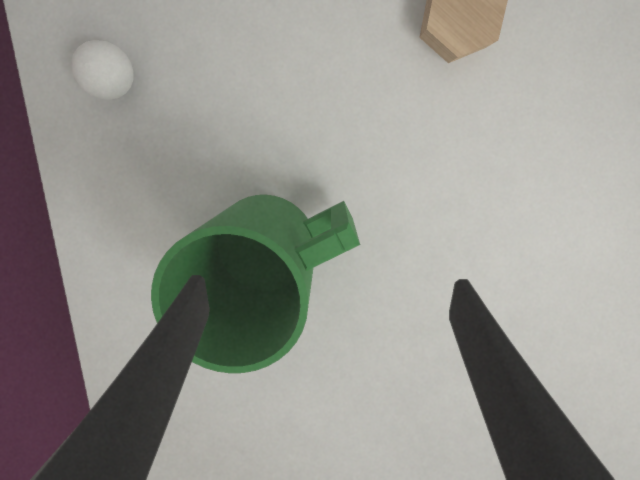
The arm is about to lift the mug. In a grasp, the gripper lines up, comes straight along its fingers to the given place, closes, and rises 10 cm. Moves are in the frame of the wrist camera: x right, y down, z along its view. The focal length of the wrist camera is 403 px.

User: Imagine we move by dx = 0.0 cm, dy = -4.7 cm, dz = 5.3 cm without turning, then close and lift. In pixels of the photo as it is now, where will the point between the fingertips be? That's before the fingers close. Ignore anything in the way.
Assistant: (325, 172)

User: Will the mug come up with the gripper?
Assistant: No

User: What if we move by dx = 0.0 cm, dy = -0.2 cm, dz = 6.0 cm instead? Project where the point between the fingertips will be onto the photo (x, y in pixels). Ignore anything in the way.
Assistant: (325, 274)

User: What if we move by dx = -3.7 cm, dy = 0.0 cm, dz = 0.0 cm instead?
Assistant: (209, 296)
